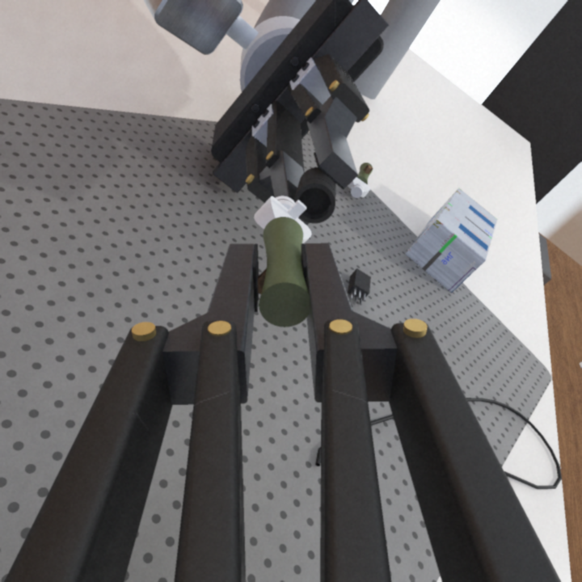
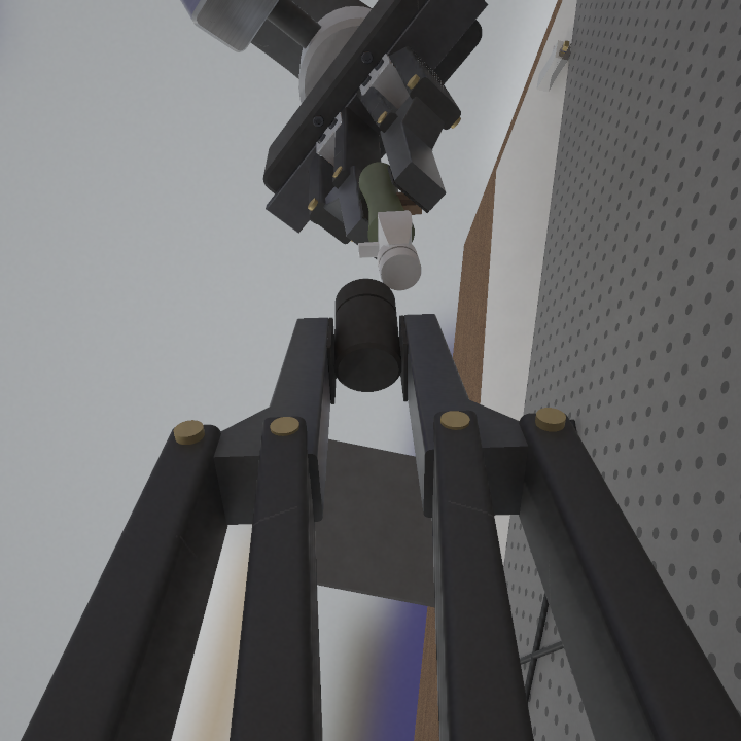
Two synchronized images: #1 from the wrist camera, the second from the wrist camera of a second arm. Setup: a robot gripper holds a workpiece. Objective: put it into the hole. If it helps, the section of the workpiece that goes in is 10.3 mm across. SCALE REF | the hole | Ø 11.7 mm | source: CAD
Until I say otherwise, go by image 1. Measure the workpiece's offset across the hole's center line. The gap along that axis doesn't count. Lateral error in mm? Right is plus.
-10.7 mm
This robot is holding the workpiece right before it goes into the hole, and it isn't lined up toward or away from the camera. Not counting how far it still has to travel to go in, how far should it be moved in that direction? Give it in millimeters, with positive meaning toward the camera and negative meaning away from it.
+4.2 mm
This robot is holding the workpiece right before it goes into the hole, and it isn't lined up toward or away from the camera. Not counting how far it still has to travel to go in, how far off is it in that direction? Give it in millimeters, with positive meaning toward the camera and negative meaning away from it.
-4.2 mm
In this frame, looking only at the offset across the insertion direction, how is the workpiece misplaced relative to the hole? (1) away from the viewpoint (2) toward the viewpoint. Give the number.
1
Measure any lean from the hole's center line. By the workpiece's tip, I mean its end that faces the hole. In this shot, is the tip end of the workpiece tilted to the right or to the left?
It's tilted to the left.
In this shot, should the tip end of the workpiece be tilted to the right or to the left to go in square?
It should be tilted to the right.
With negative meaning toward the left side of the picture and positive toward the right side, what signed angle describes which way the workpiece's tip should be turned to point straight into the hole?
+7°
